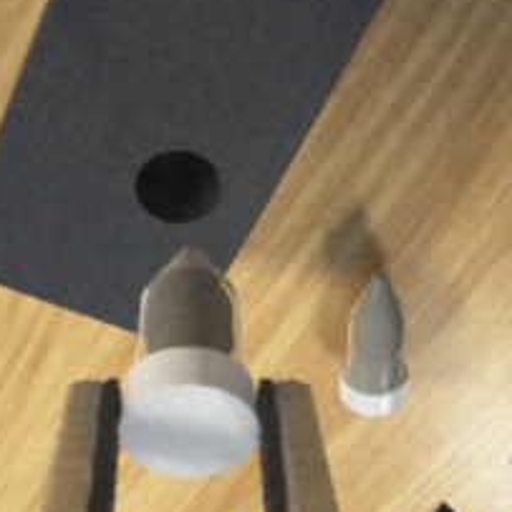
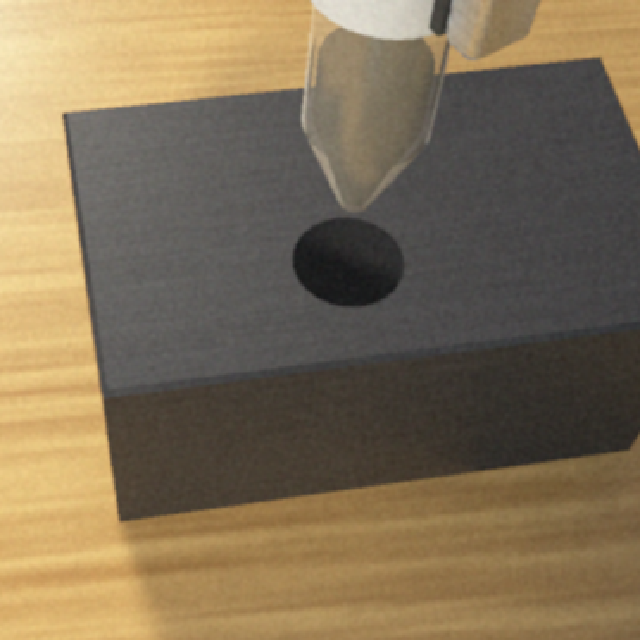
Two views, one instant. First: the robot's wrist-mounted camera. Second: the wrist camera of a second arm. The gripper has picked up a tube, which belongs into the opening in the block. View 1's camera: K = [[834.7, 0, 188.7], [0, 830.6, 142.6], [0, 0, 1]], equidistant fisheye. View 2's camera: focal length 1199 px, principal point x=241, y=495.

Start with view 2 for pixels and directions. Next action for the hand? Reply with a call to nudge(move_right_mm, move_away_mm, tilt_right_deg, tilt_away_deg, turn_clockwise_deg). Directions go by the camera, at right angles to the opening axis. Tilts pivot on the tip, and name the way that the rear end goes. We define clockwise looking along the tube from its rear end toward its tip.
nudge(0.7, 4.4, 0, 0, 0)
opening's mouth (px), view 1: x=178, y=187
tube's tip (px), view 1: x=191, y=255
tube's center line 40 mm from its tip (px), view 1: x=189, y=409
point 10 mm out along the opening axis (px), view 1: x=177, y=214
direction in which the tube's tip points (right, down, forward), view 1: [0.01, -0.47, 0.89]
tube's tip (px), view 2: x=354, y=200
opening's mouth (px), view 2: x=348, y=261
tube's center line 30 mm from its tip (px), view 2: x=382, y=27
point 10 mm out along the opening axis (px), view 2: x=355, y=218
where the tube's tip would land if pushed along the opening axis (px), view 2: x=339, y=282
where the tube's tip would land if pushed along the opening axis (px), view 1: x=191, y=202
